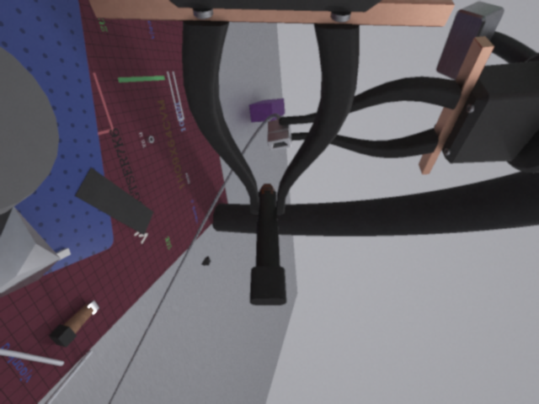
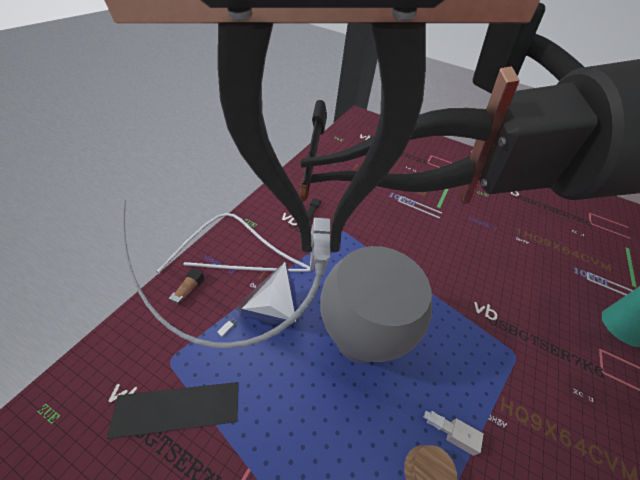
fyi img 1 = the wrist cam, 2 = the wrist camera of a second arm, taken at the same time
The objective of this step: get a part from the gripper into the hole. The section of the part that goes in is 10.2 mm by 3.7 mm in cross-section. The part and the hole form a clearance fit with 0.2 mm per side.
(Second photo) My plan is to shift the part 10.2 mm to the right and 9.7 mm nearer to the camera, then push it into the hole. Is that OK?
No. Swing the part's tail end 8 deg to the left and 3 deg further from the camera, pivoting on its tip. Twist it 16 deg anticlockwise, as seen from its tail end. Then make that move, and guide it straight in.
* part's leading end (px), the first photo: (267, 184)
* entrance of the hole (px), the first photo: (279, 144)
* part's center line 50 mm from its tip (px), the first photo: (267, 247)
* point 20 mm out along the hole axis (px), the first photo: (279, 166)
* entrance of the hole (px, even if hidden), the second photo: (320, 225)
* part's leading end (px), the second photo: (303, 198)
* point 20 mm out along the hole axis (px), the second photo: (320, 196)
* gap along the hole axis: 26.0 mm
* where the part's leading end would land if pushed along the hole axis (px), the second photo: (301, 234)
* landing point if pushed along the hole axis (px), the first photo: (268, 157)
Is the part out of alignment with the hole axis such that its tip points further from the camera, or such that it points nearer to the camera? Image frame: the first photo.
further
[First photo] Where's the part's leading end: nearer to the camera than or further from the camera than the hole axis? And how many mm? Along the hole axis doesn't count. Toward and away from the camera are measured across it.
further, 11.6 mm
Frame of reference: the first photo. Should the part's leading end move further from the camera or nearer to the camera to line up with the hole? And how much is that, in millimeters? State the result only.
nearer, 11.6 mm
